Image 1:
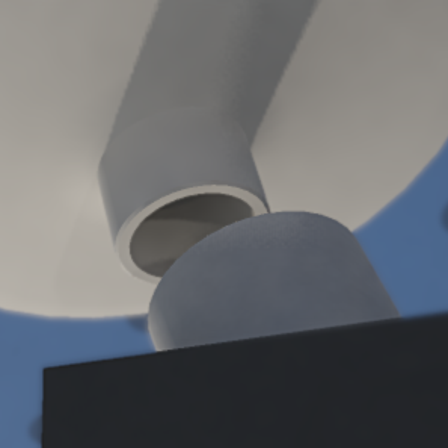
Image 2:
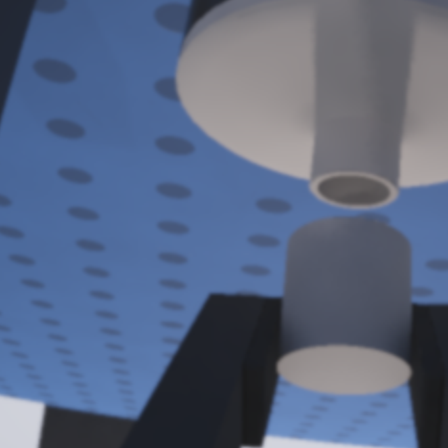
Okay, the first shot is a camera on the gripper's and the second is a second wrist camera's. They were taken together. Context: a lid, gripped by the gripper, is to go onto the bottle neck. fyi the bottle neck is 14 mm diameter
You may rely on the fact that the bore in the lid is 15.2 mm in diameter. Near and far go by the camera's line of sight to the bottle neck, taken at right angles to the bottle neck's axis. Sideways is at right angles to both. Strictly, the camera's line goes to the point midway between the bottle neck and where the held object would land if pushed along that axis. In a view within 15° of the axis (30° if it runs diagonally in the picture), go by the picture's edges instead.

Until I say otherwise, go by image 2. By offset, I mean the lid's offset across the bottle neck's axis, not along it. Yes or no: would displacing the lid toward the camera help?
No
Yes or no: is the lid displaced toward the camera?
Yes
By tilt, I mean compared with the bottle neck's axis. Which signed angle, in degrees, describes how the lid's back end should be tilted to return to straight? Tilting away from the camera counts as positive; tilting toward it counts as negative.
+8.1°
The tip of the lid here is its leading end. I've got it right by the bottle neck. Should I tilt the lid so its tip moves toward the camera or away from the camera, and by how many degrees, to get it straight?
Tip toward the camera, 8.1°
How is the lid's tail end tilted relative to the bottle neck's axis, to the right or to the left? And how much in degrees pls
Right, 1.7 degrees
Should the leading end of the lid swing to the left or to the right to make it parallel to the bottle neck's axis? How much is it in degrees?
Right, 1.7 degrees
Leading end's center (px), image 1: (253, 294)
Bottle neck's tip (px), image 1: (193, 237)
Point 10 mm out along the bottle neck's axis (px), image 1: (217, 323)
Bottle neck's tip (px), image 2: (353, 191)
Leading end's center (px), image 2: (349, 247)
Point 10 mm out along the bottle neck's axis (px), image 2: (349, 251)
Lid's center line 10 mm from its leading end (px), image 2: (346, 309)
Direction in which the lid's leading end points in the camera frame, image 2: [0.03, -0.81, 0.59]
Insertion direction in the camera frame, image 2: [0.06, -0.88, 0.47]
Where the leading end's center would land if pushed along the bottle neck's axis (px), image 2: (355, 174)
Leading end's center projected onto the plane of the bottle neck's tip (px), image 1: (221, 190)
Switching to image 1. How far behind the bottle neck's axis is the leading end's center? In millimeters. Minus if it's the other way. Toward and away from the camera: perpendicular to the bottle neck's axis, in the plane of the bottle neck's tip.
-5
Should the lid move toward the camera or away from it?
away
